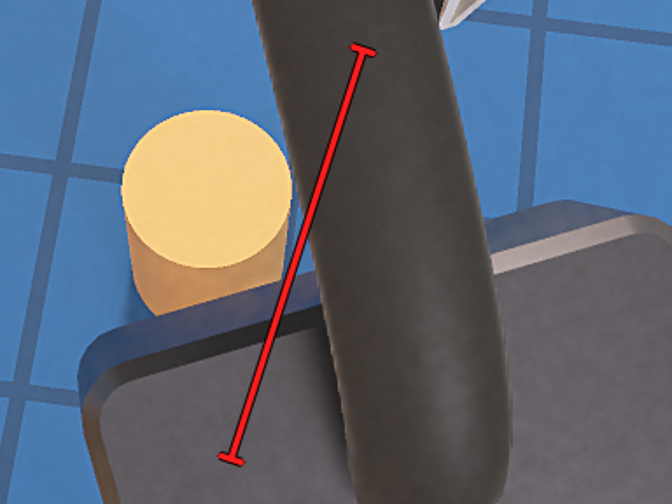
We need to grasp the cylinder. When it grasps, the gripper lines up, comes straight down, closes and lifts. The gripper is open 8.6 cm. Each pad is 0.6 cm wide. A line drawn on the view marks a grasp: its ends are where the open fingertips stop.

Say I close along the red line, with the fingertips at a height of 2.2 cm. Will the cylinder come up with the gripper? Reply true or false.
false
